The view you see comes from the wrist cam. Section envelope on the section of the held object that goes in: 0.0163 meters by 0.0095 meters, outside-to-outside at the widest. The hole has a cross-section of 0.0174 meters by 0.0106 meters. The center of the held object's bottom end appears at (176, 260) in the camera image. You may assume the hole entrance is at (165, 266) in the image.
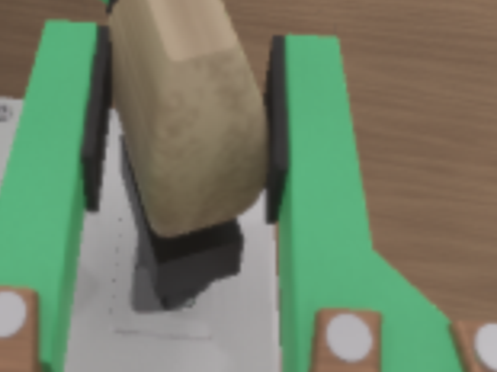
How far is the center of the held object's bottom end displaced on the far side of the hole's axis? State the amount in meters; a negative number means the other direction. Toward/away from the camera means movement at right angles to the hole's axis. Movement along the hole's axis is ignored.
-0.0003
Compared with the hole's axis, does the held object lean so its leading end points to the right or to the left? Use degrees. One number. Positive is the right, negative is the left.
3
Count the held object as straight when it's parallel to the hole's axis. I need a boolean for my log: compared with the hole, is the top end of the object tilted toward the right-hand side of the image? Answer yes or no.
no
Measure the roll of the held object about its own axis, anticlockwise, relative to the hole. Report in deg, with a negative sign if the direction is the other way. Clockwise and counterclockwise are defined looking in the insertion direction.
20
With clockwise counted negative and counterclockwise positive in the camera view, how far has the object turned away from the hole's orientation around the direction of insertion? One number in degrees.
+20°
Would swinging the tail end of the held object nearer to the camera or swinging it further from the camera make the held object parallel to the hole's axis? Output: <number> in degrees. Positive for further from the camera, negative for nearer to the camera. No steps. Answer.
10
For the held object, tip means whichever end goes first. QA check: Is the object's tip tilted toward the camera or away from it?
The tip is tilted 10° away from the camera.
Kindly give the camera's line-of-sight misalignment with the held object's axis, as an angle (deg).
23 degrees
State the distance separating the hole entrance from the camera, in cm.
18.3 cm
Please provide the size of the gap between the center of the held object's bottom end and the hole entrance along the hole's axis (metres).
0.0029 m
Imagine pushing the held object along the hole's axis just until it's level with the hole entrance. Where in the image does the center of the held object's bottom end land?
(174, 270)
